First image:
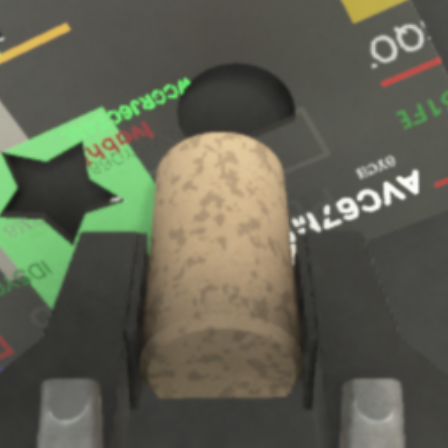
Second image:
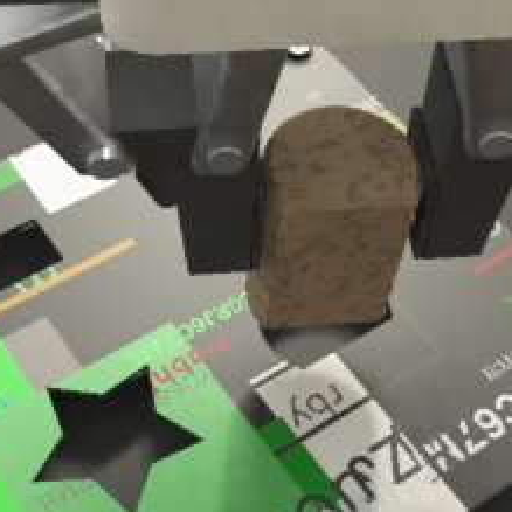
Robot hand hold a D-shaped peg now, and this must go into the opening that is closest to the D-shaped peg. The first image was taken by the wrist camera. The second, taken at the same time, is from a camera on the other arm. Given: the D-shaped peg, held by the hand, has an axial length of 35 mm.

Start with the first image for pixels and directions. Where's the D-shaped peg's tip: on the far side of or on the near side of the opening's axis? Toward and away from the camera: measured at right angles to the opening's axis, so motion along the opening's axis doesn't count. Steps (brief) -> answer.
The first image: tip at (219, 175), opening at (236, 114)
The second image: tip at (316, 292), opening at (325, 316)
Let g be the gap along the axis, d the offset away from the first image's camera, and s the offset to the right in the first image
s ≈ -3.0 mm
In the first image it looks 10.6 mm out along the axis: 0.59 g + 0.81 d + 0.01 s = 10.6
In the second image it looks 3.6 mm out along the axis: 0.58 g - 0.79 d + 0.21 s = 3.6
Solving: g = 12.6 mm, d = 3.9 mm
=> Far side
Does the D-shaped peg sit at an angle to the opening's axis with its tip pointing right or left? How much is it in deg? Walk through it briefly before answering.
Tip at (219, 175)
30 mm back along its center line: (221, 336)
If it were straight, that would be at (217, 320)
The difference has a component of 4.4 px right
At about 7.01 px/mm, that's 4.4 / 7.01 = 0.6 mm
Its back end leans asin(0.6 / 30) = 1° that way, so its tip points left
=> Left, 1°
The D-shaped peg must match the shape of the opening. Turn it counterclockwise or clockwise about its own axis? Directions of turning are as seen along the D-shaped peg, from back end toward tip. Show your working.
Across its tip, its midline runs from (163, 175) to (276, 175)
Matched to the opening, that would run from (170, 194) to (270, 155)
So it's rolled about 28° clockwise
=> Counterclockwise
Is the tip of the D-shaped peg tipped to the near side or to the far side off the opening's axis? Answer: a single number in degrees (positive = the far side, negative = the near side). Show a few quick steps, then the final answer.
If it were straight, the D-shaped peg would be seen about 40° from end-on
It's seen about 47° from end-on
Its back end leans 47 - 40 = 7° to the far side, so its tip points to the near side
=> -7
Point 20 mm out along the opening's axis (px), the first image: (237, 186)
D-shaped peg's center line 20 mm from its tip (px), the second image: (330, 225)
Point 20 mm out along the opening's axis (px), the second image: (334, 243)
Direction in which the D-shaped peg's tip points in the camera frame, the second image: [-0.08, 0.59, 0.81]
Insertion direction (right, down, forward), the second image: [-0.04, 0.67, 0.74]
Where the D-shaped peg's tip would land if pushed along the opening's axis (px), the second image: (311, 337)
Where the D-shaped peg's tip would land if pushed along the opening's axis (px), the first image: (220, 131)
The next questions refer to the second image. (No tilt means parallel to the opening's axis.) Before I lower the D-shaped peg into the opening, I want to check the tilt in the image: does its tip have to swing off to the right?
Yes
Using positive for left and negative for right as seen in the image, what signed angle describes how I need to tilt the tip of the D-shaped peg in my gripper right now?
-3°
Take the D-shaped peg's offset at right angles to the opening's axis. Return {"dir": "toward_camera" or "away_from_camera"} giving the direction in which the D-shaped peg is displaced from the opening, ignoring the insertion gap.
{"dir": "toward_camera"}
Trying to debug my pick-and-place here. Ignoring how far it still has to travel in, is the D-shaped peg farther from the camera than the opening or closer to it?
Closer
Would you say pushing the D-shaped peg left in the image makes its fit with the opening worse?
Yes
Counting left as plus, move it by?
-1.9 mm
